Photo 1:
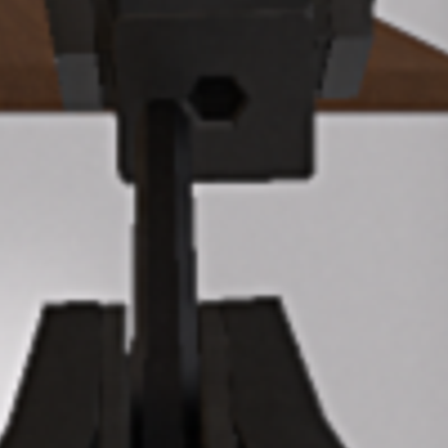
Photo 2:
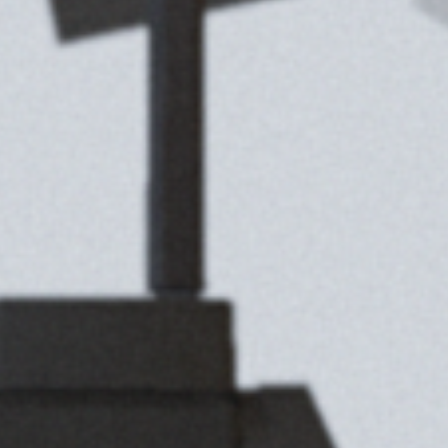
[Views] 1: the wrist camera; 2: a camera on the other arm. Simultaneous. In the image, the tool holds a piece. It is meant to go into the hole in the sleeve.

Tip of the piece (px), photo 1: (162, 119)
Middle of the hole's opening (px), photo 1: (215, 100)
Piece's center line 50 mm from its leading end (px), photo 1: (166, 399)
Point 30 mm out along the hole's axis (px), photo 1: (230, 255)
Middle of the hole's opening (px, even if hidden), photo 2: (114, 323)
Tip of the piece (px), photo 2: (175, 294)
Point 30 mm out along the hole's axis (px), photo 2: (115, 14)
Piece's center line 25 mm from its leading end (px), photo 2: (176, 34)
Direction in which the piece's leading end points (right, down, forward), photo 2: [-0.03, 0.91, -0.41]
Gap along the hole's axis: 3 mm
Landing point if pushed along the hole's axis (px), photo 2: (176, 325)
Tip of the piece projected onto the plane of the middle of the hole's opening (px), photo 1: (162, 106)

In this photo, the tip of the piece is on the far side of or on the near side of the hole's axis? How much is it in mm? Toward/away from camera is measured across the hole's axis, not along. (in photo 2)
0 mm

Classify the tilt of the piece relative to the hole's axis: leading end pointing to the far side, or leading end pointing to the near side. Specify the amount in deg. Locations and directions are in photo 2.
Far side, 2 deg

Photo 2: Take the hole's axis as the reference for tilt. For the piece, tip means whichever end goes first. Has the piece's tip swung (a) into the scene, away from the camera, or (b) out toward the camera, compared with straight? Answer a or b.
a
